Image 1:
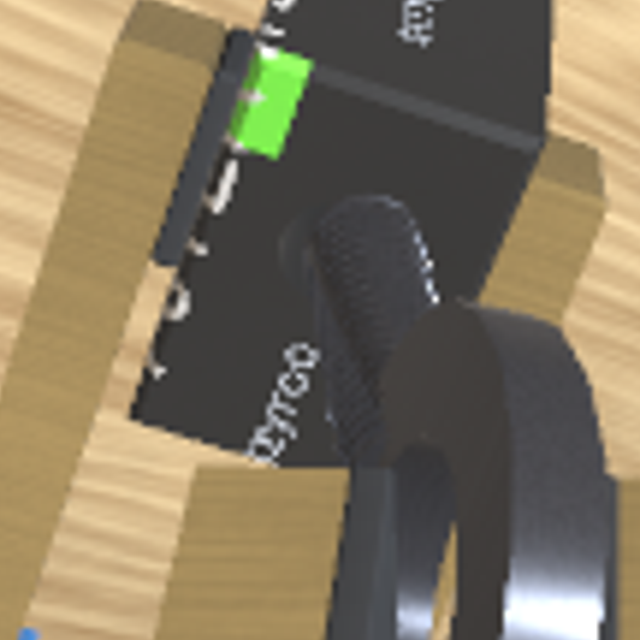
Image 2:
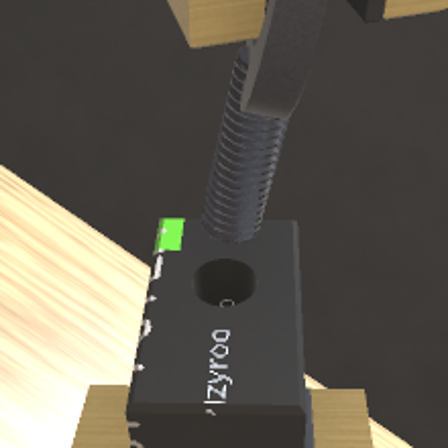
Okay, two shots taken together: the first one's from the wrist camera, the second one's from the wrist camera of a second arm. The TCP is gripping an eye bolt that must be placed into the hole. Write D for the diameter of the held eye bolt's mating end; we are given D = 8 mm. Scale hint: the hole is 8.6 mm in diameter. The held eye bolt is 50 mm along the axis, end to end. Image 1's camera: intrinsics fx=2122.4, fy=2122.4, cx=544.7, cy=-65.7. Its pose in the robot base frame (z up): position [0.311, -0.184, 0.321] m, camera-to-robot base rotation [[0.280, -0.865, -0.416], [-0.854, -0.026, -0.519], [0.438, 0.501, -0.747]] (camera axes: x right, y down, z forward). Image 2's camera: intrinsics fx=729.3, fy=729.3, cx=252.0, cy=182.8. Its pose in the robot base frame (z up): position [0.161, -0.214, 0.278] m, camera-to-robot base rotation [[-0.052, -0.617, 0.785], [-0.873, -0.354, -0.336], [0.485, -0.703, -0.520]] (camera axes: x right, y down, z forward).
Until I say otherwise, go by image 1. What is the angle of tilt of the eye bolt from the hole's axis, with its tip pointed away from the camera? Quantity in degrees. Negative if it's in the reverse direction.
3
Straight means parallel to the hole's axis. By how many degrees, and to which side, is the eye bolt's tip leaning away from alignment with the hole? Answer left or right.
12 degrees, left
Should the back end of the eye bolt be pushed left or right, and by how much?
Left, 12°
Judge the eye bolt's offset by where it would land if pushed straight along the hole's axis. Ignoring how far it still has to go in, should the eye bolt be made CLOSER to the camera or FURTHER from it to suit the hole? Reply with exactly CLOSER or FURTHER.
FURTHER
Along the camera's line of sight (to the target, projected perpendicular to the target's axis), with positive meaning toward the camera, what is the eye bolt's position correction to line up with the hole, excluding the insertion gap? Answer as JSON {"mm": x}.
{"mm": -5}
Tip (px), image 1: [363, 243]
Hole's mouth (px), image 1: [341, 256]
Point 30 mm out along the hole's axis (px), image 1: [278, 562]
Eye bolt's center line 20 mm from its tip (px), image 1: [403, 435]
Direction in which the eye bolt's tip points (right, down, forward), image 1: [-0.19, -0.41, 0.89]
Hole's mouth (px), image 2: [224, 281]
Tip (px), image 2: [229, 226]
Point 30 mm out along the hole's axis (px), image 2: [218, 81]
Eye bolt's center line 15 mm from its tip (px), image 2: [252, 129]
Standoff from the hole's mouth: 5 mm
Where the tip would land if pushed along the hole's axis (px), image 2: [229, 255]
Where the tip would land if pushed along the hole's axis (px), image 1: [371, 199]
